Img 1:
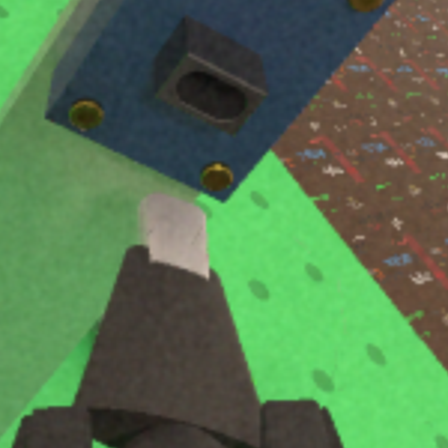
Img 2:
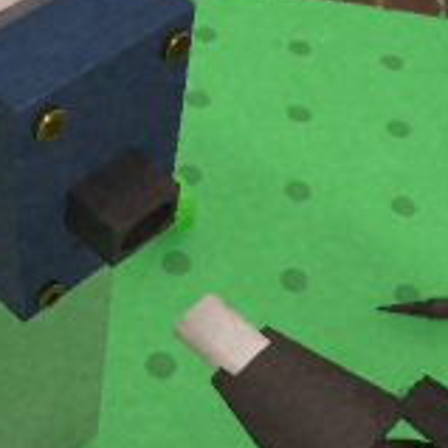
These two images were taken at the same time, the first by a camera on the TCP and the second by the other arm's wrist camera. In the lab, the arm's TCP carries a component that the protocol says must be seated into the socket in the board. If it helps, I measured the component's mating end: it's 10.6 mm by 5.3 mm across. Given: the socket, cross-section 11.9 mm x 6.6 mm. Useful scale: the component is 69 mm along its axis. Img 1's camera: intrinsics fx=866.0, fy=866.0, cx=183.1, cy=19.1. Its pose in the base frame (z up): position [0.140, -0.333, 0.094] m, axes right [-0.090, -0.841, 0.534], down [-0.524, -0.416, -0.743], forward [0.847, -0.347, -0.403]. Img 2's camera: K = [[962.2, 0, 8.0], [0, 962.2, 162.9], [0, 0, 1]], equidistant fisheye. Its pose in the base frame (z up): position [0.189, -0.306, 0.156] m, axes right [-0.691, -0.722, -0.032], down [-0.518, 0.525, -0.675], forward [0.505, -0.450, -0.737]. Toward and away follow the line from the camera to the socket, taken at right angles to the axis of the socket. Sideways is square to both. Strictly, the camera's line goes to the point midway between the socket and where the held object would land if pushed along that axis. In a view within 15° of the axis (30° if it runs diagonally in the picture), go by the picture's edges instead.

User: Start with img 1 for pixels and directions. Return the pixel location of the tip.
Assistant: (172, 210)
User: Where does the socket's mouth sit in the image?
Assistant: (211, 97)
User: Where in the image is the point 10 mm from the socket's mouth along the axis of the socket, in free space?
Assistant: (215, 136)
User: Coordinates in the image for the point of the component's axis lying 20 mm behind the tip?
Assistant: (174, 314)
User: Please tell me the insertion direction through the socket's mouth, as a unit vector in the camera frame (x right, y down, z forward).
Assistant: [-0.03, -0.49, 0.87]
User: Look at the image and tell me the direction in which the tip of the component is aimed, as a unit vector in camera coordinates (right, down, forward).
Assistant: [-0.03, -0.49, 0.87]
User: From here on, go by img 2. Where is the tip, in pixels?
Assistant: (193, 313)
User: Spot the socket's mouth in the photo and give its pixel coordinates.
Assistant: (147, 227)
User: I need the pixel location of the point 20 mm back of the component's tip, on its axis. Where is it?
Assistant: (278, 386)
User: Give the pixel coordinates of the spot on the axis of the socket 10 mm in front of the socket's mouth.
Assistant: (191, 264)
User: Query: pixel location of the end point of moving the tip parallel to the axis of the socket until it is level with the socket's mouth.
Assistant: (147, 273)
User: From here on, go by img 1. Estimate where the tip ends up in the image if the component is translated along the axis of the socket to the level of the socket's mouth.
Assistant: (171, 164)
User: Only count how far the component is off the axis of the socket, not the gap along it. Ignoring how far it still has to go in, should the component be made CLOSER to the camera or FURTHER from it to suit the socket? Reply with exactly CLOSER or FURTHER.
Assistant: CLOSER
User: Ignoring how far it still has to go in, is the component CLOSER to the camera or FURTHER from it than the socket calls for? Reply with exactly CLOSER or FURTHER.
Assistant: FURTHER
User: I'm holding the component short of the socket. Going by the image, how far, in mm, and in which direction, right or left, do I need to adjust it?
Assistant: 7.0 mm, right
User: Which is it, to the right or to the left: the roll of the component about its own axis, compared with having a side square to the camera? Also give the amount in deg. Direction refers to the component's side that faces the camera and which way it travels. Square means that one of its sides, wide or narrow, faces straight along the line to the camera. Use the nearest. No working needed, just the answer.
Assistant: right, 26°
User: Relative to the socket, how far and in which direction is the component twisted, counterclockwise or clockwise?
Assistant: It's twisted 6° counterclockwise.
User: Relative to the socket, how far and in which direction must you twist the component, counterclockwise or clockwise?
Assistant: Twist it 6° clockwise.
